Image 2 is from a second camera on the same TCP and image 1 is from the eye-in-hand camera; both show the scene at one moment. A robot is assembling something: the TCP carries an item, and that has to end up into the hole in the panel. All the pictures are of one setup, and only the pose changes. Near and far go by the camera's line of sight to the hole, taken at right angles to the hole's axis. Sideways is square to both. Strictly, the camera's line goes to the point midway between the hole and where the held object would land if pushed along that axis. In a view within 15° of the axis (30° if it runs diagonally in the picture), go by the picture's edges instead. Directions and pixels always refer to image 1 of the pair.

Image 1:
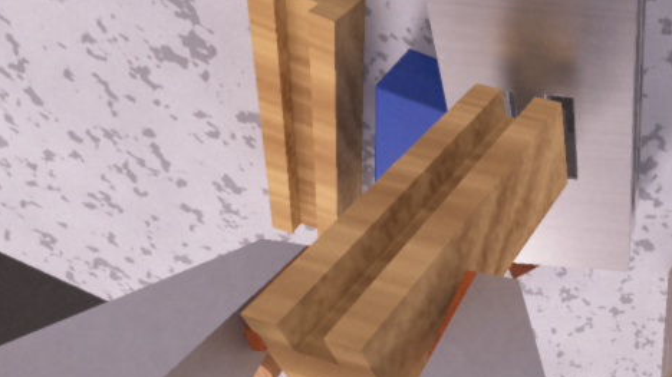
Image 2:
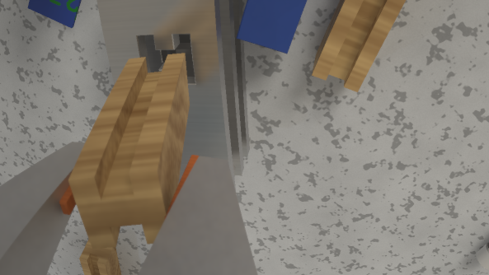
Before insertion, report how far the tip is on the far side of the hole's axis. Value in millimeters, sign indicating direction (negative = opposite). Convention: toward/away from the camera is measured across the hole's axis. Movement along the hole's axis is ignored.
-4.5
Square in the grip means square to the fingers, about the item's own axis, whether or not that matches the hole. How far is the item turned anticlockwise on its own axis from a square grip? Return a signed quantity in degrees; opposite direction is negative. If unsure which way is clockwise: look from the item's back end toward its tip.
6
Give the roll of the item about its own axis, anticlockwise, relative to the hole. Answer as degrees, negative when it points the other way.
-1
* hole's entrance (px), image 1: [533, 136]
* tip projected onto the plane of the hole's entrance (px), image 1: [531, 118]

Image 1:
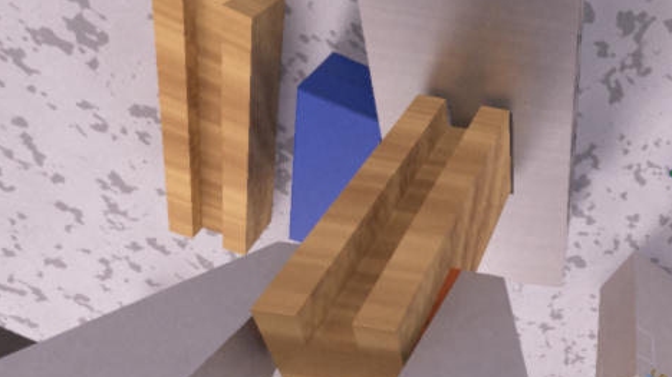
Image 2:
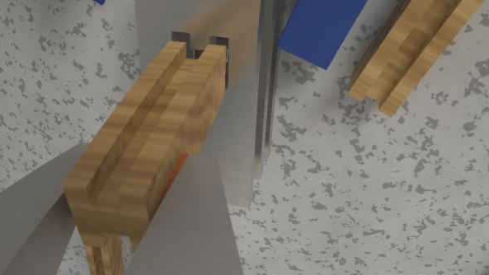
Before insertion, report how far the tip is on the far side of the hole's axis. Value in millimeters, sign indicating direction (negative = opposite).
-2.4
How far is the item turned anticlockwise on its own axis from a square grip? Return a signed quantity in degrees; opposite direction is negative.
0
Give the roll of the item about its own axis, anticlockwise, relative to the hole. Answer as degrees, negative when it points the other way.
0
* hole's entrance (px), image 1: [469, 149]
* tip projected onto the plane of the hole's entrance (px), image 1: [469, 140]

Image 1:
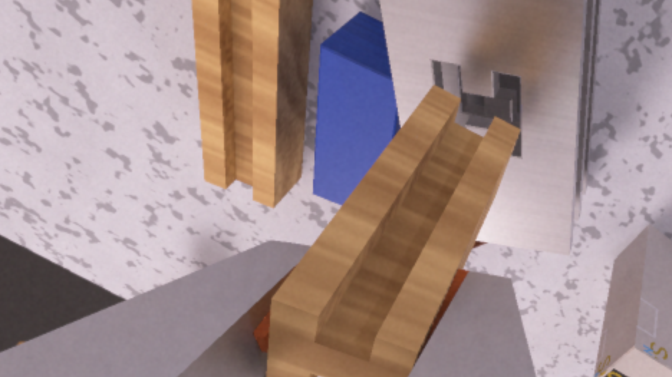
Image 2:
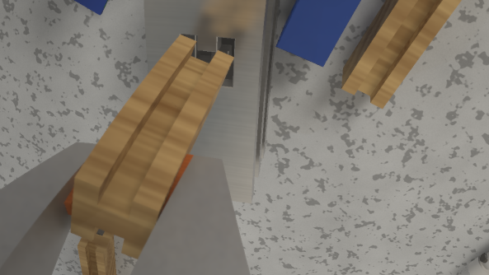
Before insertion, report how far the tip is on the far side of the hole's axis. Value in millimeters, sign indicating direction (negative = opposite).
2.7
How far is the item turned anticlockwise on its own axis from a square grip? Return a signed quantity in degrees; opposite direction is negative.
-19
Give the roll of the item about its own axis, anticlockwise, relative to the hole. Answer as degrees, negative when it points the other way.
-19
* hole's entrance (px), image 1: [478, 112]
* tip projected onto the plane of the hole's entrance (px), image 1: [479, 122]

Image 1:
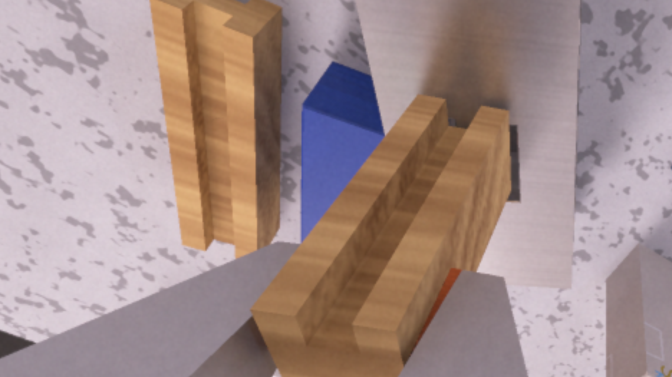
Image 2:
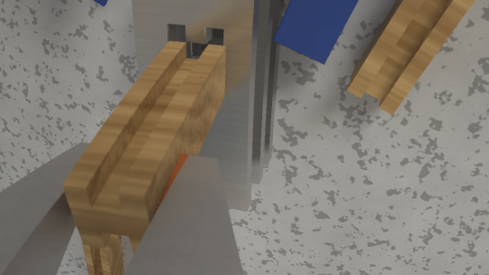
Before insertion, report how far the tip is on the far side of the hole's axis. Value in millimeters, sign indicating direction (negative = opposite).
-5.2
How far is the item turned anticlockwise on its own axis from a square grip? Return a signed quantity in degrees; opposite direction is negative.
0
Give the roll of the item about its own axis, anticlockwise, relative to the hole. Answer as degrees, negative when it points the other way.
-1
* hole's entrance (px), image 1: [475, 162]
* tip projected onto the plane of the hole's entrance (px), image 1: [468, 141]

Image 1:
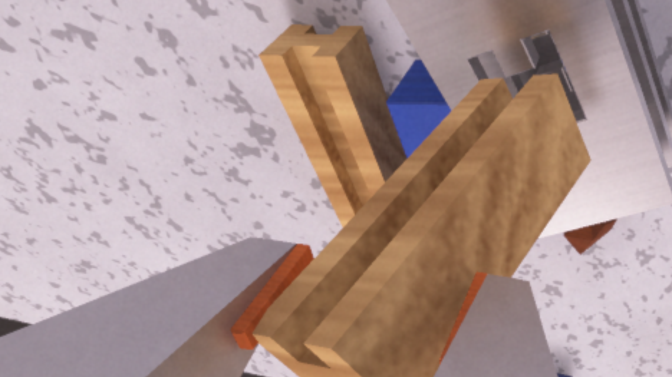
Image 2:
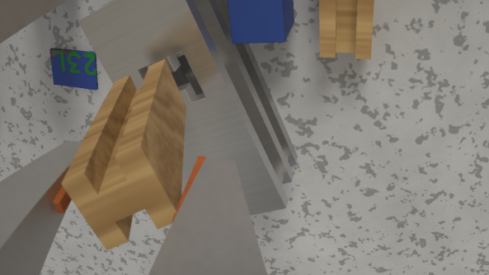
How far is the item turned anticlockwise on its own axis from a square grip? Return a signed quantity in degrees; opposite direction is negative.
25
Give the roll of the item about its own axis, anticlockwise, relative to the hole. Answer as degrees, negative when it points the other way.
-4
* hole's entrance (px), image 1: [528, 90]
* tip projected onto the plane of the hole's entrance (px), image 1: [545, 97]
